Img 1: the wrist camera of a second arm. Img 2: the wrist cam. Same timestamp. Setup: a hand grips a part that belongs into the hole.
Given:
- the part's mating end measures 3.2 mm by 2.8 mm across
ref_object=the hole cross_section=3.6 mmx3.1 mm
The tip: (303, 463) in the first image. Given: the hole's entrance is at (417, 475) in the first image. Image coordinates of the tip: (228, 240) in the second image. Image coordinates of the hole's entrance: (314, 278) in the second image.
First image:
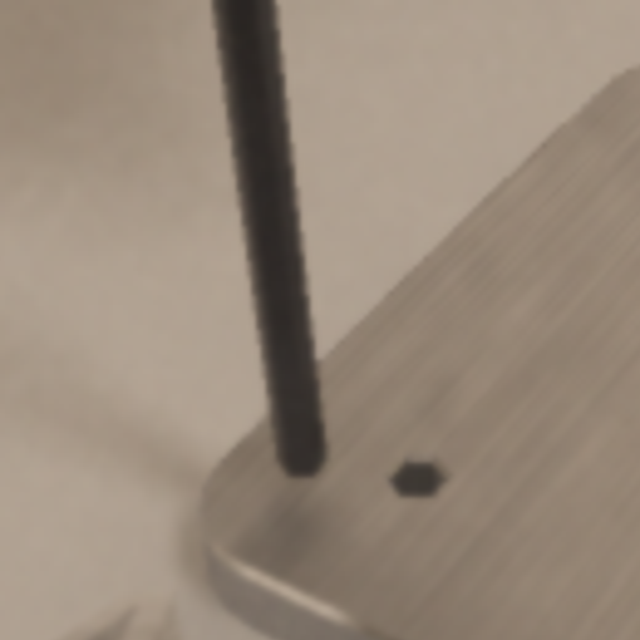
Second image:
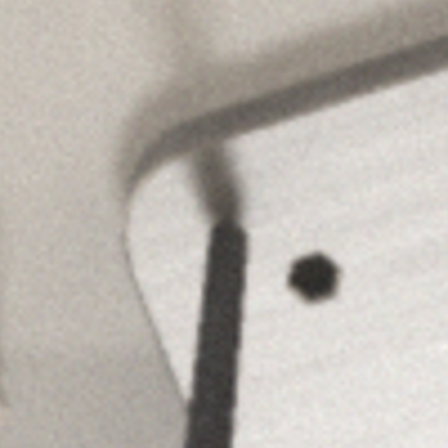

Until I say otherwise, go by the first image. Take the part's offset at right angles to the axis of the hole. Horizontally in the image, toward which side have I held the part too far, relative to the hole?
The left.

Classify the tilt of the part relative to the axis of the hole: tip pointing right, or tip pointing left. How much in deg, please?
2° right

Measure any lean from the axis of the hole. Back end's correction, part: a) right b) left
a

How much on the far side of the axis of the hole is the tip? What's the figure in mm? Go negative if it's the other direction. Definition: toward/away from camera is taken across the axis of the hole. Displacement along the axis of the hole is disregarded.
-0.4

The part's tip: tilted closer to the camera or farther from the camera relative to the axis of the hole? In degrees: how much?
1° farther
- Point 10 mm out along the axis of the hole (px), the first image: (414, 357)
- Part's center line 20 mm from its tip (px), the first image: (269, 212)
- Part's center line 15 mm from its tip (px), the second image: (218, 338)
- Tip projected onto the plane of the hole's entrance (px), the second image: (228, 227)
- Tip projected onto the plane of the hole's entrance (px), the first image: (305, 486)

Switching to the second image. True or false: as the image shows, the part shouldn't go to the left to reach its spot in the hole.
True

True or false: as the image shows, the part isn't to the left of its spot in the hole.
False
